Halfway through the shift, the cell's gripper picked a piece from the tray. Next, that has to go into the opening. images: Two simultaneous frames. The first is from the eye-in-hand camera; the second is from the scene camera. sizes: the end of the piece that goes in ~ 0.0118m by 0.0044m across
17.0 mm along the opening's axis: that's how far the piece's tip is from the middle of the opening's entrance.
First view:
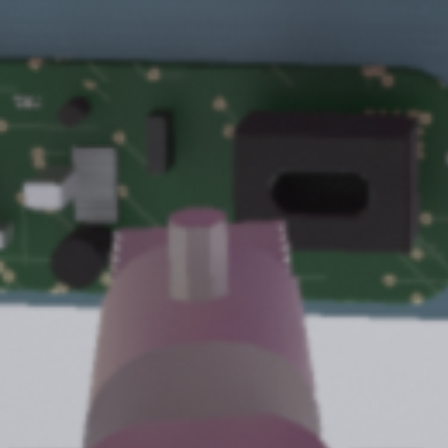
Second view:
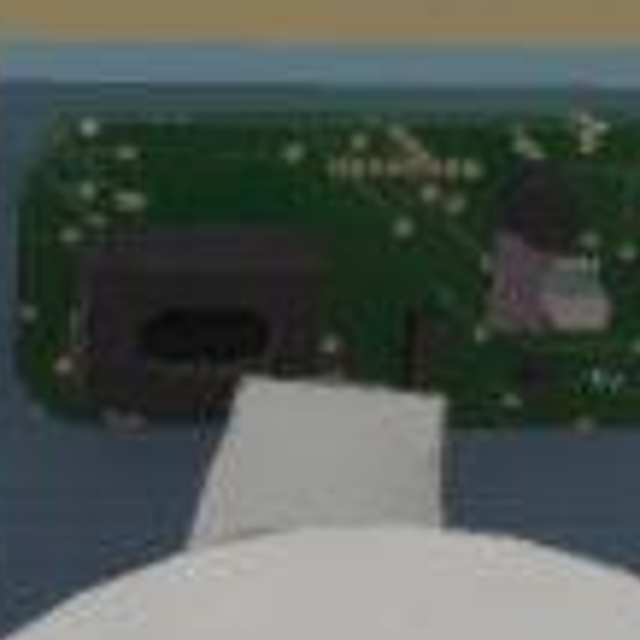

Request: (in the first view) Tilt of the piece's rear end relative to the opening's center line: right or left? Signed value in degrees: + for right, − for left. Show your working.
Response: Tip at (201, 240)
50 mm back along its center line: (203, 424)
If it were straight, that would be at (69, 416)
The difference has a component of 128.4 px right
At about 10.39 px/mm, that's 128.4 / 10.39 = 12.4 mm
Its rear end leans asin(12.4 / 50) = 14° that way, so its tip points left
Answer: 14
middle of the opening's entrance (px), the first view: (320, 193)
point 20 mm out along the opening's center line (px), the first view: (290, 244)
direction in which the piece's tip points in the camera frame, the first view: [-0.16, -0.19, 0.97]
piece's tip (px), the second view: (348, 401)
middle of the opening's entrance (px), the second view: (205, 340)
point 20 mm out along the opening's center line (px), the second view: (232, 423)
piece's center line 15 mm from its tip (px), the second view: (333, 461)
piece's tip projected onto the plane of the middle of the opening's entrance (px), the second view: (321, 332)
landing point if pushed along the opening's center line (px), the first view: (233, 198)

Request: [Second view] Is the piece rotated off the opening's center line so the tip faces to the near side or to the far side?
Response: far side

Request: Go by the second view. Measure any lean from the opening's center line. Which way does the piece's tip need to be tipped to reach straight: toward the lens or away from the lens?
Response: Toward the lens, by 7°.
